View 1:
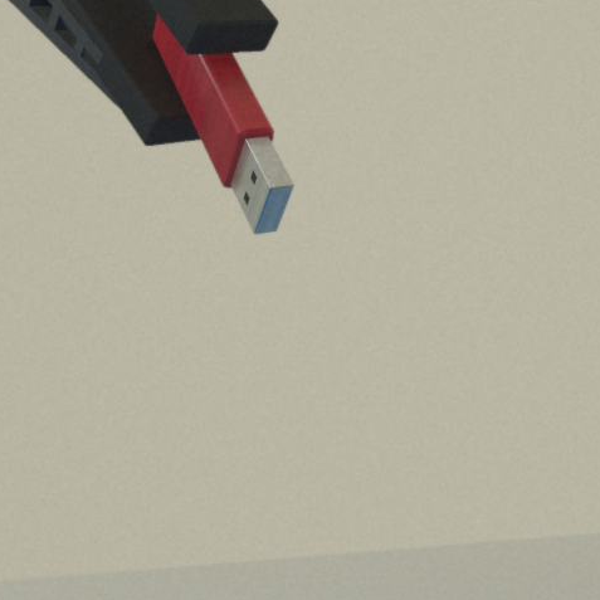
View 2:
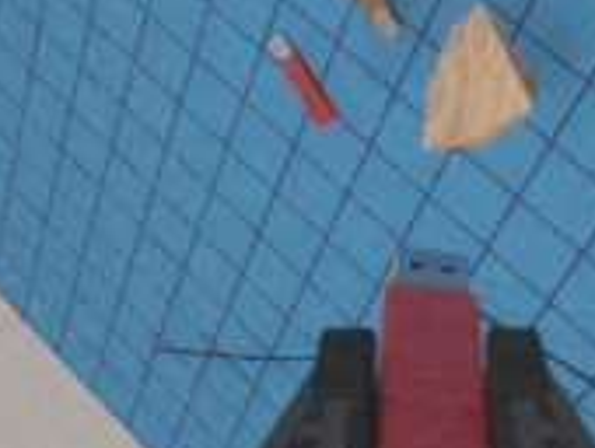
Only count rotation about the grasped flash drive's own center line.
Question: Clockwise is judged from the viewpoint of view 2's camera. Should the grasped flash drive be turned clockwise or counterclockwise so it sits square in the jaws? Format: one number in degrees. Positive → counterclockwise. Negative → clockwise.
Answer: 10
